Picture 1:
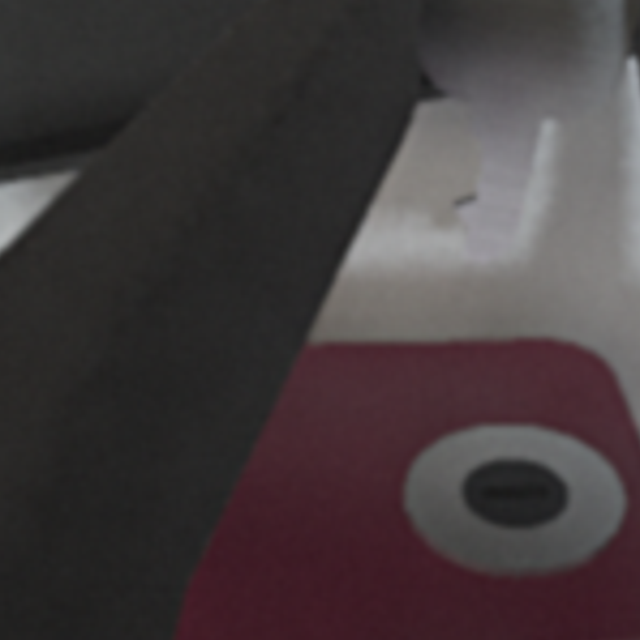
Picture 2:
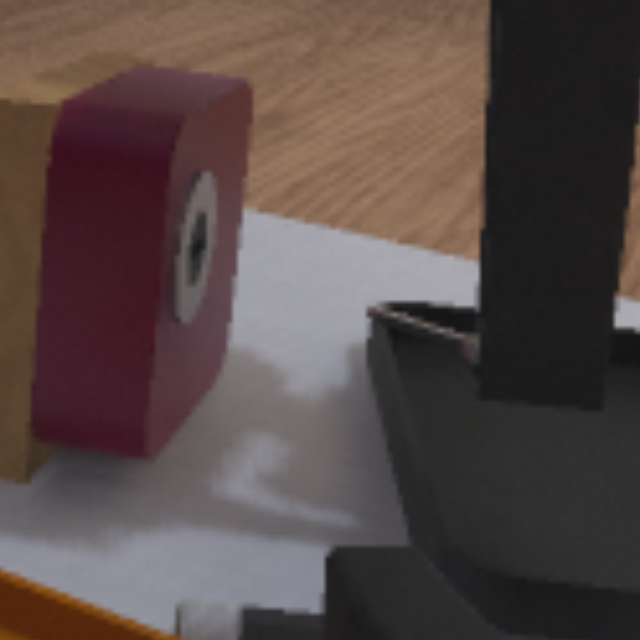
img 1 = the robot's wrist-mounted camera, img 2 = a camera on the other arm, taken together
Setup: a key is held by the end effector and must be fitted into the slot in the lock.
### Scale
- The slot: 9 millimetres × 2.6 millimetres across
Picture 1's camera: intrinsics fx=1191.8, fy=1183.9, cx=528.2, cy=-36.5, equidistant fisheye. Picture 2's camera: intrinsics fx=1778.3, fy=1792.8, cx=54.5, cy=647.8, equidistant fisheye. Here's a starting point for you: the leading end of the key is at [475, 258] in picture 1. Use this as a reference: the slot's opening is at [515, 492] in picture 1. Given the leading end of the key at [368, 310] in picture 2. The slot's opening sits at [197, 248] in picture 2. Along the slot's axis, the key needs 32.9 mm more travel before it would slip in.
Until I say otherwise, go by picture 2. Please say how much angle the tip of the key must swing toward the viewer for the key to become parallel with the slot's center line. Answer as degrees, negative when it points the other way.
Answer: 7
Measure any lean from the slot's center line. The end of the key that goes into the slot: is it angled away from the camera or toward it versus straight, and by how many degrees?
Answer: Away from the camera, 7°
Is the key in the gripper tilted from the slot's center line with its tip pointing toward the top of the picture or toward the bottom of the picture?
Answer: up
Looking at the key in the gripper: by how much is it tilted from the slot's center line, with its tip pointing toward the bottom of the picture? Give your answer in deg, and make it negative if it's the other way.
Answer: -8
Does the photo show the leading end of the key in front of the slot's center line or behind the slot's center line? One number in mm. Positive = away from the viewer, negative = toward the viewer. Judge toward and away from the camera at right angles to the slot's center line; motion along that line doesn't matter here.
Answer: 8
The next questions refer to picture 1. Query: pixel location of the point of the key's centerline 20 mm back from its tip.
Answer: [508, 109]
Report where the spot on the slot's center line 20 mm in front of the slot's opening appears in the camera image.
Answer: [527, 376]
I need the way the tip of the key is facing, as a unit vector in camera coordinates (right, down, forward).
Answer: [-0.21, 0.97, 0.16]
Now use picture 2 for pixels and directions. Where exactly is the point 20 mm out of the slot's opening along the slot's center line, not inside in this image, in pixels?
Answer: [301, 265]
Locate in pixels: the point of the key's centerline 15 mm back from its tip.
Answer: [443, 335]
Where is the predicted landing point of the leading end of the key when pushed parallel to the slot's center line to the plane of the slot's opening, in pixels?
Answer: [200, 282]
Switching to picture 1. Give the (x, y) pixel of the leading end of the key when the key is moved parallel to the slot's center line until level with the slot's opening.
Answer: [462, 456]
